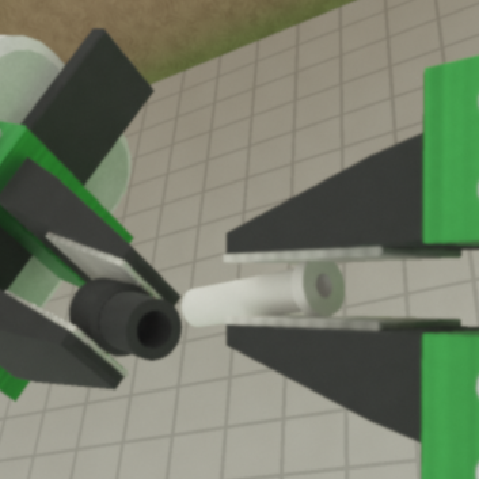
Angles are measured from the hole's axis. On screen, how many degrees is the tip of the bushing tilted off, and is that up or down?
16°, down
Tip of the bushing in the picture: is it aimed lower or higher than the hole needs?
lower
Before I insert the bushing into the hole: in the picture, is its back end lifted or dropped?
Lifted
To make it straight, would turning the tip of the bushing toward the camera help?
No
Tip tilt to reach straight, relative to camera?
7° away from the camera.
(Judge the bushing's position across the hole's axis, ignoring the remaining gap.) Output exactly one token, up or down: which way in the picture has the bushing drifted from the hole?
up
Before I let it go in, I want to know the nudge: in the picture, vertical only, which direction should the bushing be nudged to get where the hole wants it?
Down
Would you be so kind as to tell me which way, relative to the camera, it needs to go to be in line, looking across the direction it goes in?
Toward the camera
